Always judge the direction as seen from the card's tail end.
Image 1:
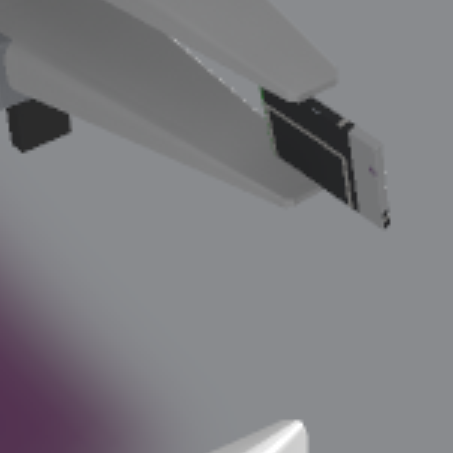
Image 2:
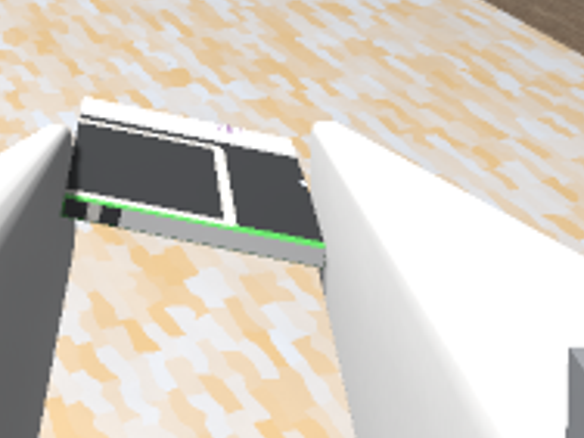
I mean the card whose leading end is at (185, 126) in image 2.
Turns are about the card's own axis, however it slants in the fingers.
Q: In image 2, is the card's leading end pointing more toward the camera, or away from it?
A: away
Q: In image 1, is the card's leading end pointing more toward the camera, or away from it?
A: toward
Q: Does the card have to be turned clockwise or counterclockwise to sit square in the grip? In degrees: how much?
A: counterclockwise, 13 deg
